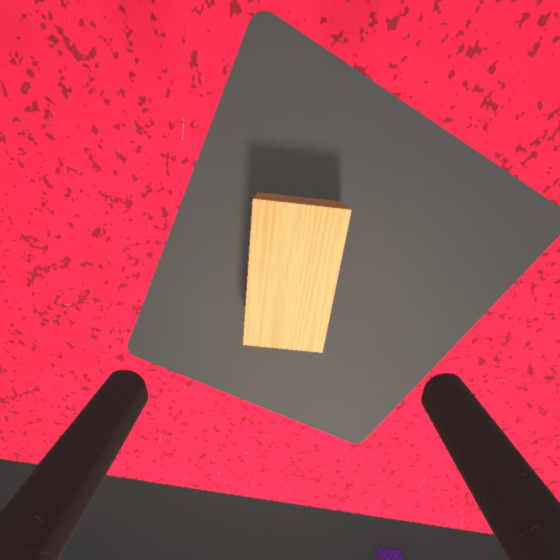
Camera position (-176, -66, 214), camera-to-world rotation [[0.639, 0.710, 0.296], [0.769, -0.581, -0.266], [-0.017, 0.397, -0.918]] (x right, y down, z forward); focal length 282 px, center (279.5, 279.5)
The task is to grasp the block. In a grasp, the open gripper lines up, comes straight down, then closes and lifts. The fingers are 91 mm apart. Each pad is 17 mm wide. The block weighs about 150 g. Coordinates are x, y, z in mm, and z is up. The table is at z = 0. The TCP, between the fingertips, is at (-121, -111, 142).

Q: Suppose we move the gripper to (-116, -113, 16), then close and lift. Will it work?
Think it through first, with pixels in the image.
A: Open fingertips: (227, 268) and (348, 268)
Their height above the table: 16 mm
Way in: clear.
The fingers overlap it by 21 mm from their tips.
Width at the pads: 61 mm
Once gripped, the pads press on it about 5° from head-on.
Weight: about 150 g
Center of mass: (291, 274), 4 mm horizontally from the middle of where it's gripped
The pads can hold that.
Answer: Yes.
